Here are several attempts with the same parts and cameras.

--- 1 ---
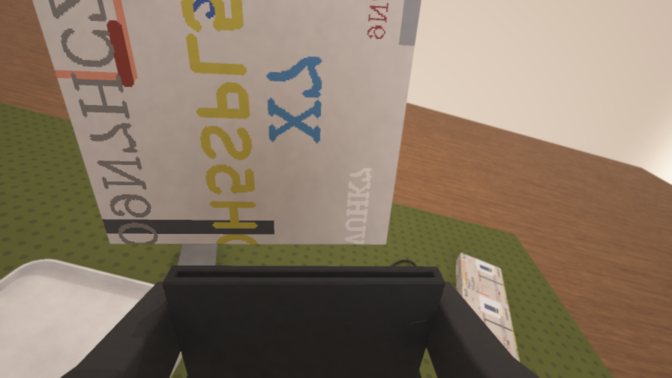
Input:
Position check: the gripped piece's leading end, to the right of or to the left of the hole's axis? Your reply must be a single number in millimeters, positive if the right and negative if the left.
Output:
-11
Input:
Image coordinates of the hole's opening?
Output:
(309, 273)
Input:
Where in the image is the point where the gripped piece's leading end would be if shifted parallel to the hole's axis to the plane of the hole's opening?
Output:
(255, 271)
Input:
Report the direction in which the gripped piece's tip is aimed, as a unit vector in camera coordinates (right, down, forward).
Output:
[-0.05, 0.89, 0.45]

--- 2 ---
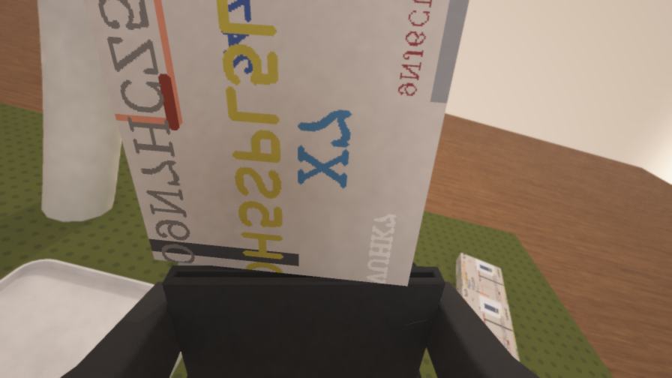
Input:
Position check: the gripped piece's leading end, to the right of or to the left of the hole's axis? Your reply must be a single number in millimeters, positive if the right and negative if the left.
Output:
-6
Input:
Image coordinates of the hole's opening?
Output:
(309, 273)
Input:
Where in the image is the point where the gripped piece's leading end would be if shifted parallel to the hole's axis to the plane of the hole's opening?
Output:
(279, 272)
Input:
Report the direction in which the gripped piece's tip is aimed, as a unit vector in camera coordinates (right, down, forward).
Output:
[-0.06, 0.88, 0.48]

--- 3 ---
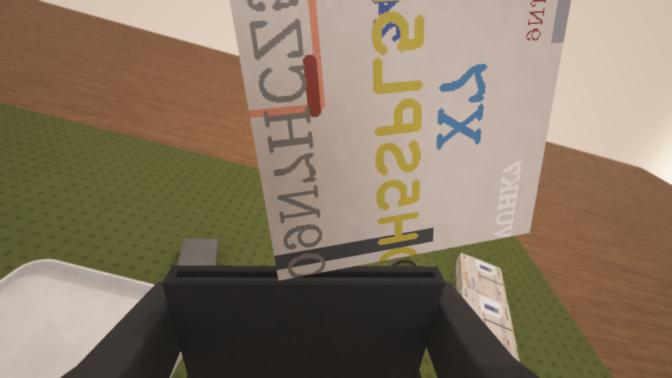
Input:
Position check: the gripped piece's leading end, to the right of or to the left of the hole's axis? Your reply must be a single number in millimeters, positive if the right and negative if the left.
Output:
21
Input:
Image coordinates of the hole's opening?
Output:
(309, 273)
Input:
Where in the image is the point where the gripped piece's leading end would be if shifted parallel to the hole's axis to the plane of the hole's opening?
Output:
(406, 279)
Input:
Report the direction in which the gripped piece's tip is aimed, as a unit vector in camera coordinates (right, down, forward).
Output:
[0.07, 0.92, 0.38]

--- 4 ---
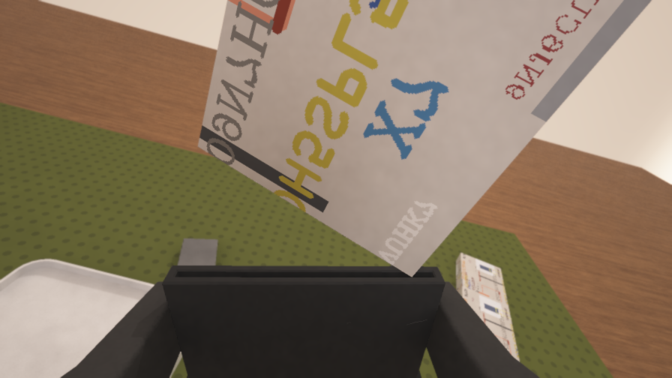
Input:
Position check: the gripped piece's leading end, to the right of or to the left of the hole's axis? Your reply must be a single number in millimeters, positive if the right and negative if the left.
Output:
-2
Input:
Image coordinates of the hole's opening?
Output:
(309, 273)
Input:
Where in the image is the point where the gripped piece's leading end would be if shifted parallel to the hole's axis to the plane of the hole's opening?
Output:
(301, 251)
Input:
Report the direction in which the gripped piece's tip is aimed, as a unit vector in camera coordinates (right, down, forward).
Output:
[-0.40, 0.74, 0.54]

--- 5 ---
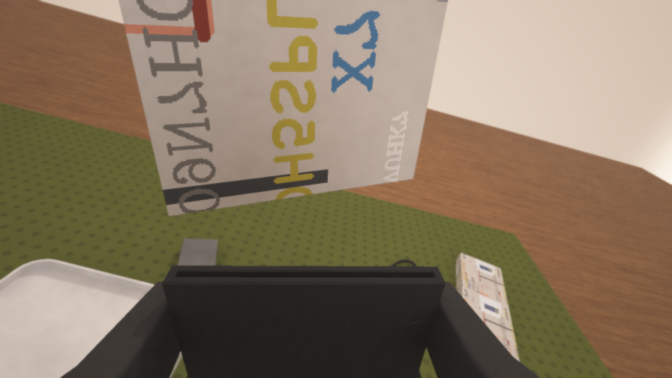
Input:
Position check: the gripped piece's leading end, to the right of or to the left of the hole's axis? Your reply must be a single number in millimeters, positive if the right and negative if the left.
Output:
-1
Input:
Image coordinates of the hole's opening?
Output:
(309, 273)
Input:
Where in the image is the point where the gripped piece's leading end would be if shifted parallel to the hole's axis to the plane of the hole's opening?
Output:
(306, 246)
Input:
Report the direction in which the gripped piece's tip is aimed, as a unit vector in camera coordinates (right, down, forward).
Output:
[-0.06, 0.87, 0.49]

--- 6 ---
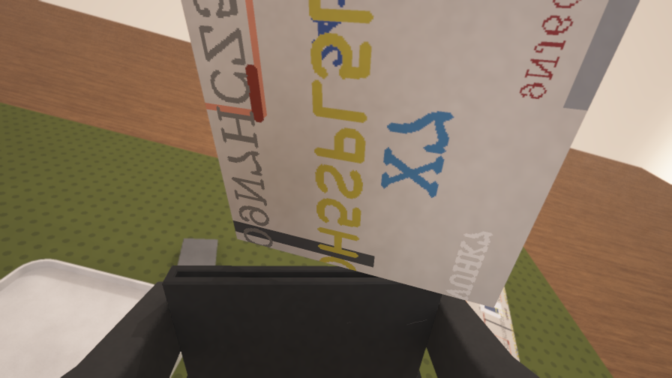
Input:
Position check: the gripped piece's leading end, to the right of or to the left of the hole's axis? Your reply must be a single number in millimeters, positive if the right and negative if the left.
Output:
9
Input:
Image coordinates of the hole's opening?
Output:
(309, 273)
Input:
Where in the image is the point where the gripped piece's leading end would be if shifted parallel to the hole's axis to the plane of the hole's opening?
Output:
(351, 280)
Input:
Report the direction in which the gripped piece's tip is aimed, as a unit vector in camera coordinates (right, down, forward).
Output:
[-0.01, 0.82, 0.58]

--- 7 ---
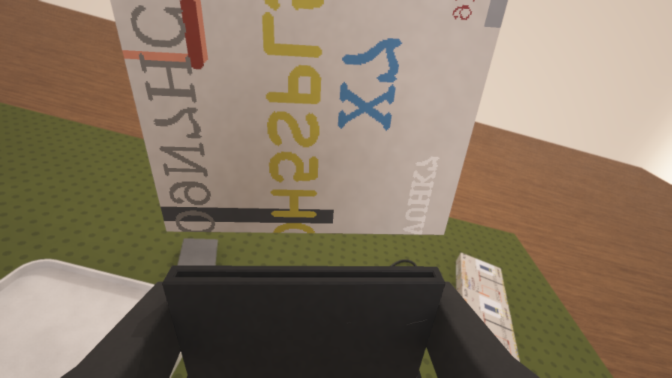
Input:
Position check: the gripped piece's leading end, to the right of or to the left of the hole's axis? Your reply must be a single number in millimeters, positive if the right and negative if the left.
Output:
0
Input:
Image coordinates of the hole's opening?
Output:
(309, 273)
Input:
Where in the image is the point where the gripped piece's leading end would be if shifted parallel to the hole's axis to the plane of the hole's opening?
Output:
(309, 273)
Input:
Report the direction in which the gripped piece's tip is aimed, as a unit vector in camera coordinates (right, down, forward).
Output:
[-0.06, 0.87, 0.49]

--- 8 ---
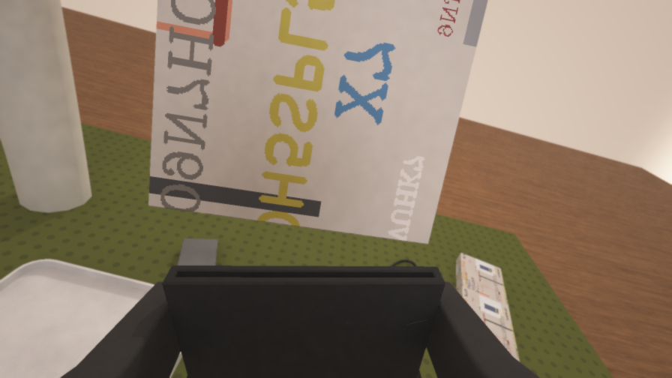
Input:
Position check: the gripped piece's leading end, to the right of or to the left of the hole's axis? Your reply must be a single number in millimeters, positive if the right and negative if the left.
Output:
-3
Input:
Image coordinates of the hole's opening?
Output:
(309, 273)
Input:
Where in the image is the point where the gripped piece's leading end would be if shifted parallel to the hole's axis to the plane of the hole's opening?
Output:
(294, 273)
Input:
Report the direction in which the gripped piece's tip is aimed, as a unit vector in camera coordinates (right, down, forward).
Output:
[-0.17, 0.96, 0.21]
